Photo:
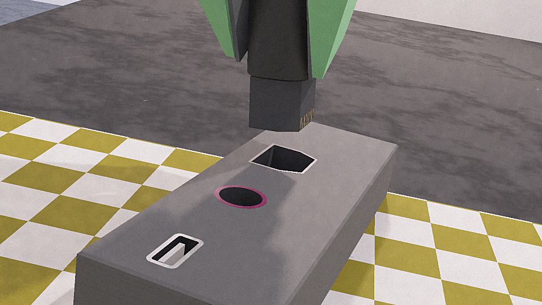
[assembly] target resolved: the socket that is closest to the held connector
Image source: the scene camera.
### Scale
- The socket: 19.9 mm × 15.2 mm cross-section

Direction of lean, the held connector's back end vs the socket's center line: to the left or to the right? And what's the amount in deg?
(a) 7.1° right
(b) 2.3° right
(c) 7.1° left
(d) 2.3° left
c
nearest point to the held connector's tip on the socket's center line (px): (292, 123)

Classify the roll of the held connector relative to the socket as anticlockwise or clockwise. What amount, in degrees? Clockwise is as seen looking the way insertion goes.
clockwise, 0.3°
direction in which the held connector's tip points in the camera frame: [-0.04, 0.94, 0.33]
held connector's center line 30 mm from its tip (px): (288, 23)
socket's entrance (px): (285, 159)
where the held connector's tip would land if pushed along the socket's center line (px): (277, 158)

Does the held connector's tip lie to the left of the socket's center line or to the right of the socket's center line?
left

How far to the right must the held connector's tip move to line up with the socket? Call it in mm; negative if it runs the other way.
+2.6
